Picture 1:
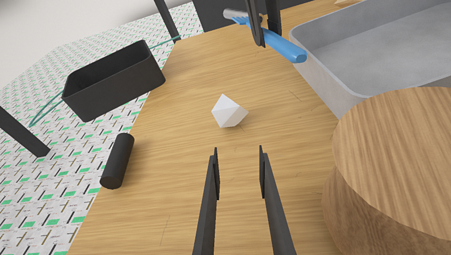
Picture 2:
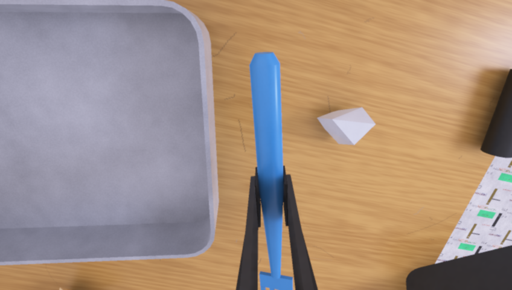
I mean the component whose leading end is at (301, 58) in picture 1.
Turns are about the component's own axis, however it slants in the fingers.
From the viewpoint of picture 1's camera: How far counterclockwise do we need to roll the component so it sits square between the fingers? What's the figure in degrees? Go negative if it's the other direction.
14.2
